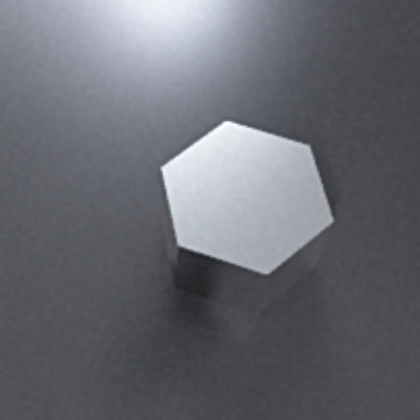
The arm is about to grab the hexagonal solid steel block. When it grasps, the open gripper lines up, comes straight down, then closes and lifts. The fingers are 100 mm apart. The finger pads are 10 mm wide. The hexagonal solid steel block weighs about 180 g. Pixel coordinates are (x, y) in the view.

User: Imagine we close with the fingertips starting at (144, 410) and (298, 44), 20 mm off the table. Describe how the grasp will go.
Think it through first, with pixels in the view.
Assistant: Way in: clear.
The fingers overlap it by 3 mm from their tips.
Width at the pads: 34 mm
Once gripped, the pads press on it head-on.
Weight: about 180 g
Center of mass: (241, 217), 2 mm horizontally from the middle of where it's gripped
The pads can hold that.
Answer: It's held firmly, and lifts cleanly.
